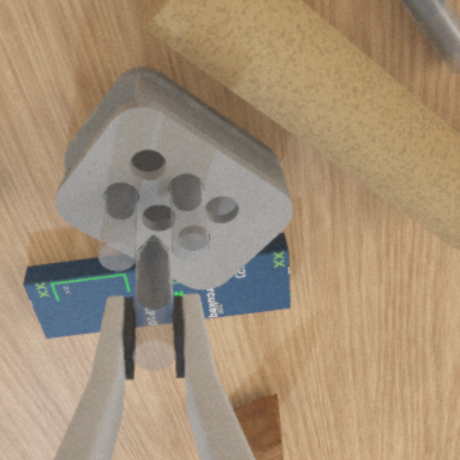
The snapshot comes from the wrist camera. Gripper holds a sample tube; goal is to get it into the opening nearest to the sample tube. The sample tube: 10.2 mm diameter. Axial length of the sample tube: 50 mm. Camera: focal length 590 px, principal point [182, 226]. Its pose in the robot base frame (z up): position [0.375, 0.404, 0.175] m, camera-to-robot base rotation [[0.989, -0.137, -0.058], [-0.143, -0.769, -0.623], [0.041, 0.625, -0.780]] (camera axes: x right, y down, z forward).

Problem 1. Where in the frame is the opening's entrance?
[158, 218]
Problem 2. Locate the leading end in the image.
[153, 238]
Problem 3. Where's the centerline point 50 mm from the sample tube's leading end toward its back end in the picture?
[154, 355]
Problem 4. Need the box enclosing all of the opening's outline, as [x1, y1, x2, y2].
[141, 204, 175, 231]
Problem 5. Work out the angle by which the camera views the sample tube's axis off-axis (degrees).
34 deg
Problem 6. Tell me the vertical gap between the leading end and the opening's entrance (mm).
7.2 mm
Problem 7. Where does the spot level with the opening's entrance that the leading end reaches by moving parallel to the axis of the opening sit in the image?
[153, 223]
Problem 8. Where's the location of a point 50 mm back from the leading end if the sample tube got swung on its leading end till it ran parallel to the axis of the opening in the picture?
[154, 370]
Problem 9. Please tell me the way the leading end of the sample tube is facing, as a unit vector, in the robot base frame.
[-0.02, -0.10, -0.99]
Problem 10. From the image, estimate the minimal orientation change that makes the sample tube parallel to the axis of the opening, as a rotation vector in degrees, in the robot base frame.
[6, -1, 0]
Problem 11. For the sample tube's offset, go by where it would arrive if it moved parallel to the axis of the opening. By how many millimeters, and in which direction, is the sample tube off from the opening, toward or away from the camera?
2.2 mm away from the camera
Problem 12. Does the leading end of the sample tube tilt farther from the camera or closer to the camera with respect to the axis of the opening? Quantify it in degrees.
farther, 6 deg
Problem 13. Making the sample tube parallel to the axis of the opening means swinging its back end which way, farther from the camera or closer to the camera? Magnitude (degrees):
farther, 6 deg
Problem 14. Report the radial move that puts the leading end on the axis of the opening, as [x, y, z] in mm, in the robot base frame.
[2.0, 1.9, 0.0]
